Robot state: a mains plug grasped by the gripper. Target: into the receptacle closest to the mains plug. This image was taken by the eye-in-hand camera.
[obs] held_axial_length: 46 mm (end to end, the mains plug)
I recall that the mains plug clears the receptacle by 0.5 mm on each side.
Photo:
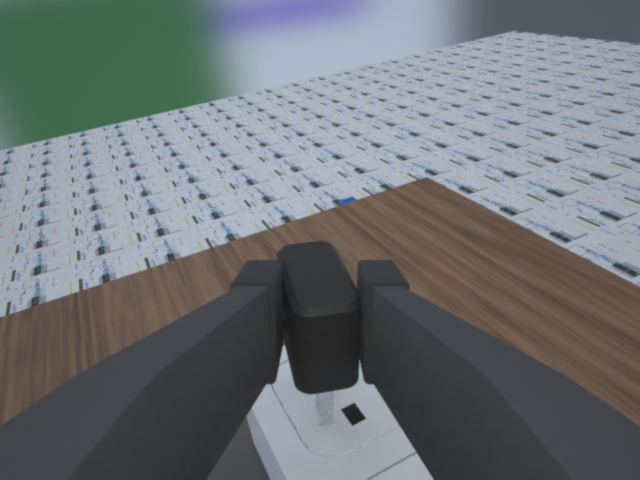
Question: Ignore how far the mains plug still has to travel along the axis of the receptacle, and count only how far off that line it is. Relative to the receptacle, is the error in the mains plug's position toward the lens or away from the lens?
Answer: Toward the lens
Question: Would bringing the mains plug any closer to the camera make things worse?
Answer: Yes
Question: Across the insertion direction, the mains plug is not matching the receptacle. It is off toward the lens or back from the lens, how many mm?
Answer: Toward the lens, 1 mm.
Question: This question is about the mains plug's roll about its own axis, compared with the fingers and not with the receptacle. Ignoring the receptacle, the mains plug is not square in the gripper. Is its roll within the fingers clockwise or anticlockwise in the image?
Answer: Anticlockwise
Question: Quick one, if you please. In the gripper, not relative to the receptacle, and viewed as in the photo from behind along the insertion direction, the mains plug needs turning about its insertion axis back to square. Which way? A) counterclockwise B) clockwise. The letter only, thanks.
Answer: B
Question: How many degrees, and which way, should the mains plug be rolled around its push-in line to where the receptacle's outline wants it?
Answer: 14° counterclockwise.
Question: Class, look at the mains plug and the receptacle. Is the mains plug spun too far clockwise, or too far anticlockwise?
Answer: clockwise
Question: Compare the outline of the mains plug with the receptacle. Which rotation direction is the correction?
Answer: Counterclockwise
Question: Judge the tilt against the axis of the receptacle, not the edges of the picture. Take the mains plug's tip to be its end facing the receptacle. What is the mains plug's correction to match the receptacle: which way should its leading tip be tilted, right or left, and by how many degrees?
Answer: Right, 7 degrees
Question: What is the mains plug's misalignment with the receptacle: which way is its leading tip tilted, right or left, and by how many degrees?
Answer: Left, 7 degrees
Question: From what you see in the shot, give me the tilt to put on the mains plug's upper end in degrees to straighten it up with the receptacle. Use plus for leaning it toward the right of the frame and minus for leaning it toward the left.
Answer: -7°
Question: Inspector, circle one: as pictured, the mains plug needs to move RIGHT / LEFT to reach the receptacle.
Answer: Right
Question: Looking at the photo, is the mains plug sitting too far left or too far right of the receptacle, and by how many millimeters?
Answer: Too far left, 6 mm
